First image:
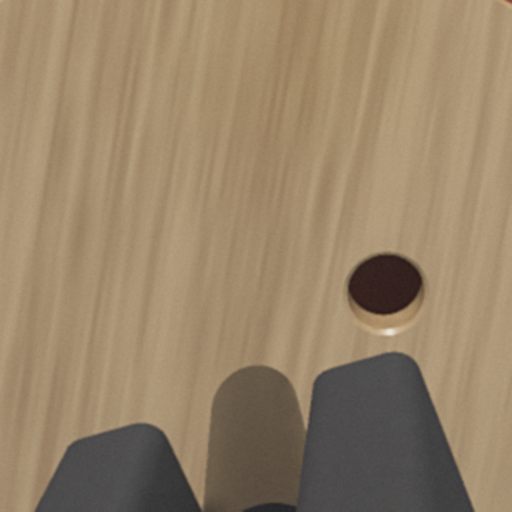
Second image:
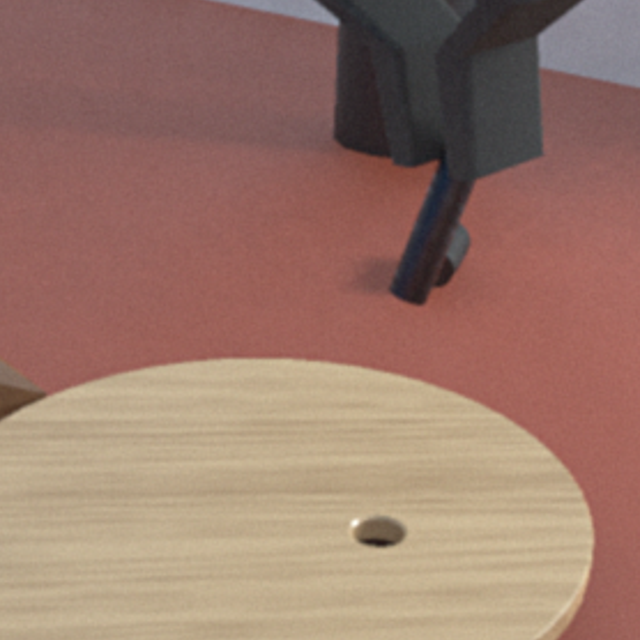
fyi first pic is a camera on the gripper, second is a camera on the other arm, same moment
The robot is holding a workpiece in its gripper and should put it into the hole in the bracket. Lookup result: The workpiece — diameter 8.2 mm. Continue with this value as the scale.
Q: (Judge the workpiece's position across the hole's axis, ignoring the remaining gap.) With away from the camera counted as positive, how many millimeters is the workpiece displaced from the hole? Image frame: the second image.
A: 16.1 mm
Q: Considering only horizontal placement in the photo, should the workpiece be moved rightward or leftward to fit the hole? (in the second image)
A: It should be moved leftward.
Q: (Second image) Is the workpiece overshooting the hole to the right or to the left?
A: right
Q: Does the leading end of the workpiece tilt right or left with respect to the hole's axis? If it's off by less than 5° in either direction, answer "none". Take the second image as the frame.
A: left
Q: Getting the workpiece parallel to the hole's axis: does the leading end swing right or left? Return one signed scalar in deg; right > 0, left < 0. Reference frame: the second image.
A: 16.3
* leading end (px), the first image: x=255, y=410
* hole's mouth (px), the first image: x=386, y=293
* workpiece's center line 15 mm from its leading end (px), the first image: x=258, y=454
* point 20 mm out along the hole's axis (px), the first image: x=393, y=360
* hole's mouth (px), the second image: x=378, y=530
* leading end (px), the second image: x=407, y=295
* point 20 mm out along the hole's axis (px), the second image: x=385, y=443
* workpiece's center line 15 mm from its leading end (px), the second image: x=434, y=229
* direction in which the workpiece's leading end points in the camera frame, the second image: [-0.37, 0.86, 0.35]
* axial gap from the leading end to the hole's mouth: 45.2 mm
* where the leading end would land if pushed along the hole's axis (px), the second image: x=391, y=490
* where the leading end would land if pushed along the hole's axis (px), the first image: x=281, y=242
